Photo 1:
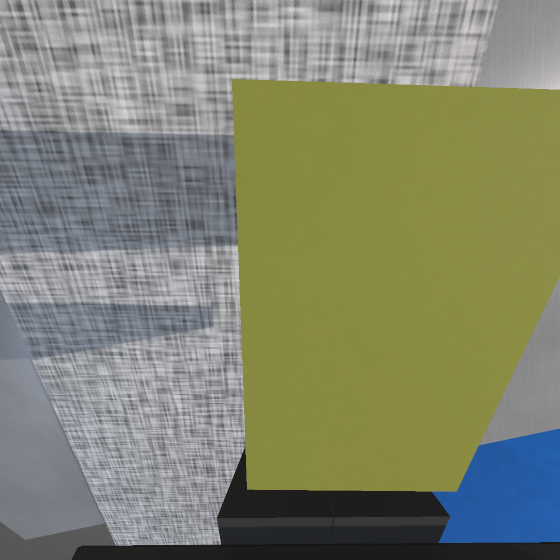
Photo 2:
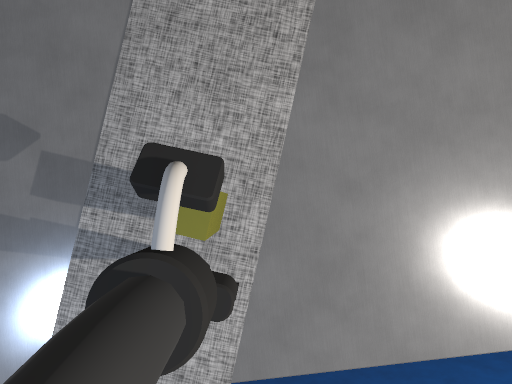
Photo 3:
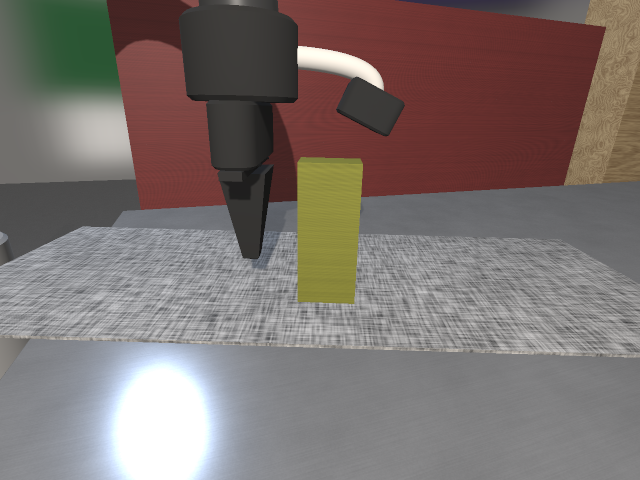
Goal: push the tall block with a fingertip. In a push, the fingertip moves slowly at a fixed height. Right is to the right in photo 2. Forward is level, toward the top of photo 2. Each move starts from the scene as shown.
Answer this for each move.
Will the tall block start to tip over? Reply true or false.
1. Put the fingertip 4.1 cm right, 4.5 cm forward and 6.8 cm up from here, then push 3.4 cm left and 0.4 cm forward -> true
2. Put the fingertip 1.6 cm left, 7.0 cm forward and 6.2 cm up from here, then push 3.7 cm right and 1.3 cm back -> true
